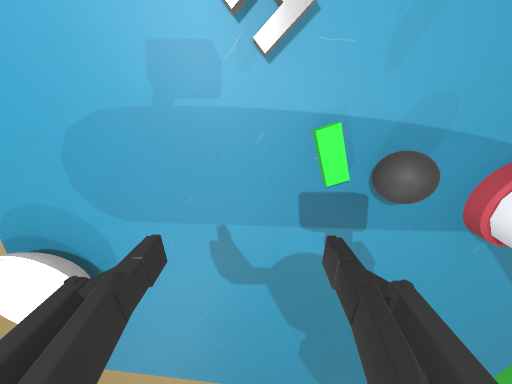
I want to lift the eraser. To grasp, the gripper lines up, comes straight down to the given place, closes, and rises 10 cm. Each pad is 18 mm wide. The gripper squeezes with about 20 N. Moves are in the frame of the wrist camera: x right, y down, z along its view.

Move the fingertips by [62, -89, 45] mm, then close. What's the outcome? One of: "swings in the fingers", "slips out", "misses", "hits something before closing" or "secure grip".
secure grip

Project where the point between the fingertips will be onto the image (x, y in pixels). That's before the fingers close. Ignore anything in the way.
[320, 126]

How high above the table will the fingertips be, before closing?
7 mm
